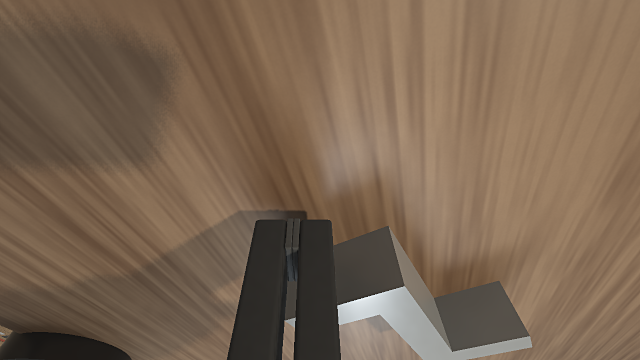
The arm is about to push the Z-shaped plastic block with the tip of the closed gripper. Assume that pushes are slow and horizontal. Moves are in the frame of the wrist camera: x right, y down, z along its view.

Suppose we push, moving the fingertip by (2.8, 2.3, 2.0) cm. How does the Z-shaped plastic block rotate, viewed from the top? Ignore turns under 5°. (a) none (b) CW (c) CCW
a
